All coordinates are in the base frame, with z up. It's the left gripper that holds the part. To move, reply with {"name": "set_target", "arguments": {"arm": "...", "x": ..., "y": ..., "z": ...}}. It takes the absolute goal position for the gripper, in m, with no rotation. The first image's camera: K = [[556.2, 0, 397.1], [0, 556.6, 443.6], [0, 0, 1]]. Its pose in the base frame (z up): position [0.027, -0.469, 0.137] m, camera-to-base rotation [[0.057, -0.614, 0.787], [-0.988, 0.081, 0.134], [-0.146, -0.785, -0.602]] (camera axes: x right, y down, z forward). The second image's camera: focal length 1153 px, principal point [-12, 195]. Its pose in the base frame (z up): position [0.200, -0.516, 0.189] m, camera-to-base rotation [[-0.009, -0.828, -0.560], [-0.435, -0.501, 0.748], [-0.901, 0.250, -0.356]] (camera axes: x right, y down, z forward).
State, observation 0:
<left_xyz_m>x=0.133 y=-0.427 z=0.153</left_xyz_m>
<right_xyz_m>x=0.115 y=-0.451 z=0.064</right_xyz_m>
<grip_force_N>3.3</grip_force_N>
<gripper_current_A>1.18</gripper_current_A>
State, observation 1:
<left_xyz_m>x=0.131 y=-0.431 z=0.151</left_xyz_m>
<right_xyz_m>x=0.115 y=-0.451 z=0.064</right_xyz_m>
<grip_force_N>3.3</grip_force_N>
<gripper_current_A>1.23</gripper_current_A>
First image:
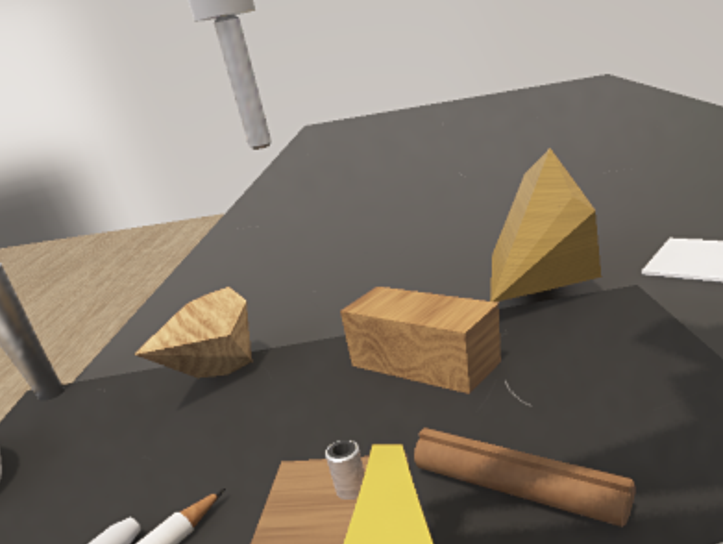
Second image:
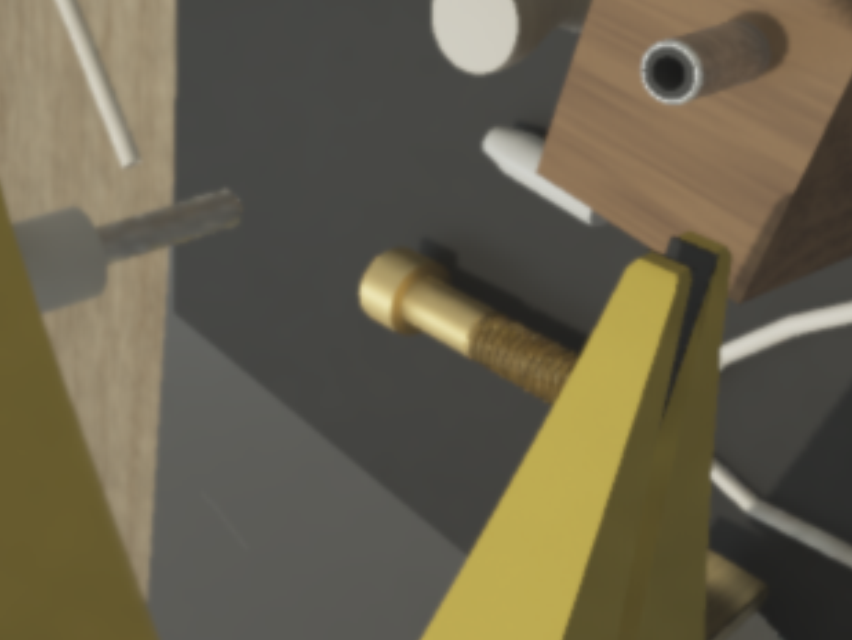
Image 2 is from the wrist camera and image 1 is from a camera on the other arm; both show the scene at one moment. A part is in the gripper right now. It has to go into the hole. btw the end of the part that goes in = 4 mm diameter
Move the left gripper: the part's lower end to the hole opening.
{"name": "set_target", "arguments": {"arm": "left", "x": 0.131, "y": -0.431, "z": 0.085}}

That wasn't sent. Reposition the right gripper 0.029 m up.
{"name": "set_target", "arguments": {"arm": "right", "x": 0.115, "y": -0.451, "z": 0.093}}

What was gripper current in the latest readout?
1.23 A
